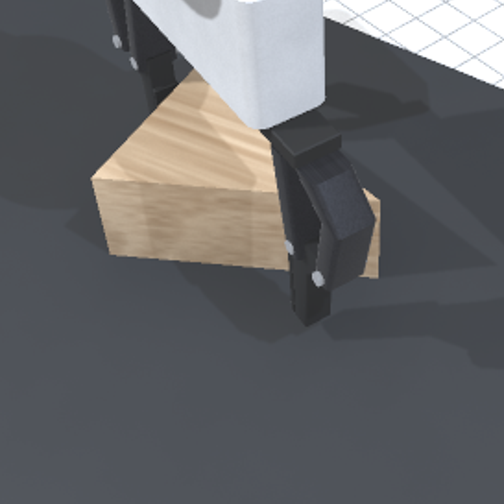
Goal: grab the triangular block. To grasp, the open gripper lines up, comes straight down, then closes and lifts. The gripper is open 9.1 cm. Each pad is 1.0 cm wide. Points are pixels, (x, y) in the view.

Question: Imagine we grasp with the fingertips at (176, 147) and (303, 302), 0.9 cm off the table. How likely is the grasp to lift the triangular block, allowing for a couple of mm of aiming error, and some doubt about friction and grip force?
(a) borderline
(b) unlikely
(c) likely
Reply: a
